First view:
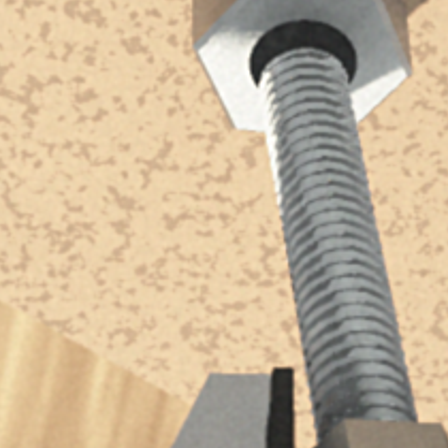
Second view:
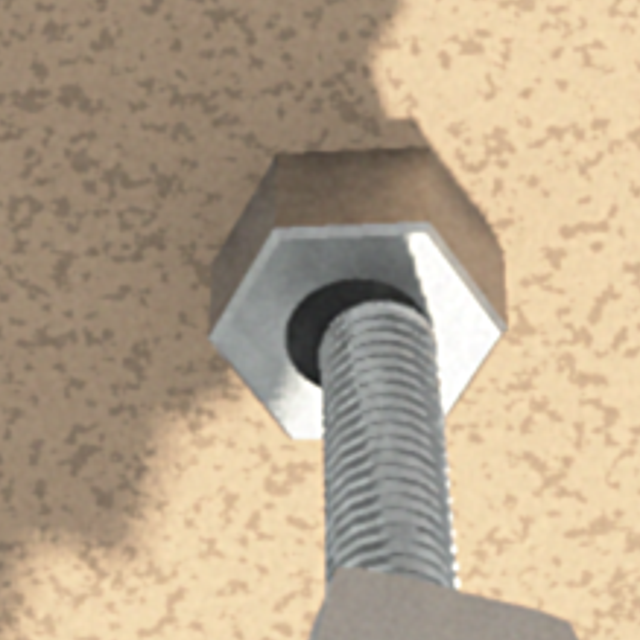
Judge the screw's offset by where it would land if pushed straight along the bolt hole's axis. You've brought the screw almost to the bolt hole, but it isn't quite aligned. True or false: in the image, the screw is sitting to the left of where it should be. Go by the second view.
False

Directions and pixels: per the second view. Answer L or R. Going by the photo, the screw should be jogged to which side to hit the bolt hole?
L

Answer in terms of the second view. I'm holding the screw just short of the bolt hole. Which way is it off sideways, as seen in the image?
Right.

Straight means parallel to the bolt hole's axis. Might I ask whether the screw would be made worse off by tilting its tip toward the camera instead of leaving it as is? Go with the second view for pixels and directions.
No
